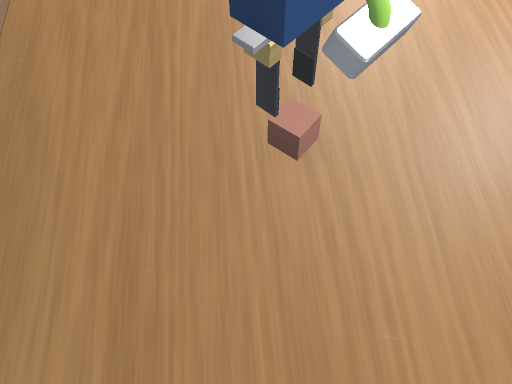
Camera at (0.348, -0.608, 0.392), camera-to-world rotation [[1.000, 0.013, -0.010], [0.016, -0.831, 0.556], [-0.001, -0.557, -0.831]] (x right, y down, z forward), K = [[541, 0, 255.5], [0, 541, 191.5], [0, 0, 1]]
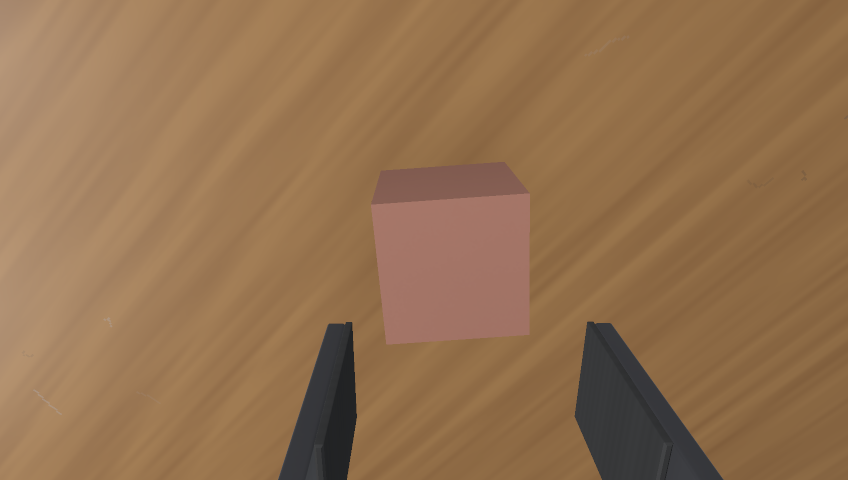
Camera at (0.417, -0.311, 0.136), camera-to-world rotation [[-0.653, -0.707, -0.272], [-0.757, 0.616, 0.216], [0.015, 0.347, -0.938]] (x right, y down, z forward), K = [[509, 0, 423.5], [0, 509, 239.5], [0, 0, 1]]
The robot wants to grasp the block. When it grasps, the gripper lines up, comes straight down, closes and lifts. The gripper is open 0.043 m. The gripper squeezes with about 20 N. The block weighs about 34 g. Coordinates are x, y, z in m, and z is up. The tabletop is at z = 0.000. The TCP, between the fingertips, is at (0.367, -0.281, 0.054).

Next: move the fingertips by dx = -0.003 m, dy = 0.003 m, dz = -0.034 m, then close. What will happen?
It's held firmly, and lifts cleanly.

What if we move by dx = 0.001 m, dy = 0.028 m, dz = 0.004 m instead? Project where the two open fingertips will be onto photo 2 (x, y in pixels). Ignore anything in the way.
(243, 462) and (464, 460)

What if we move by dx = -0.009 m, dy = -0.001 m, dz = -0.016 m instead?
(392, 351) and (584, 351)

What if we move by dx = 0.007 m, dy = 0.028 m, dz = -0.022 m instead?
(258, 364) and (438, 364)

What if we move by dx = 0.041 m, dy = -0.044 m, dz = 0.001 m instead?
(375, 29) and (664, 32)

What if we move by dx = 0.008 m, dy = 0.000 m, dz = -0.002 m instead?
(327, 339) and (554, 338)

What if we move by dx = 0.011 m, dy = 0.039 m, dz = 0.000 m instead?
(175, 447) and (390, 445)
